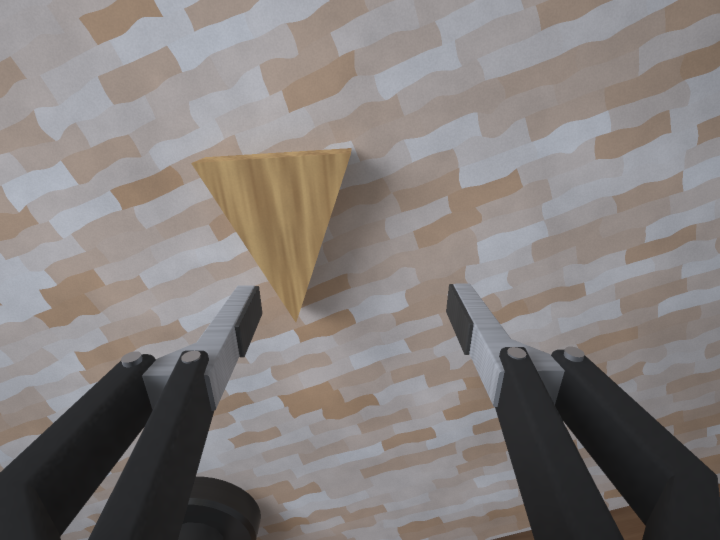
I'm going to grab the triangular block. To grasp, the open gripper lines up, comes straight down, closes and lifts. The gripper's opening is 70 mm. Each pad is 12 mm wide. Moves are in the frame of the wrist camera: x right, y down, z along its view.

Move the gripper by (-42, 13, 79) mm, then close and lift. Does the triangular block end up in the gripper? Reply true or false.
true
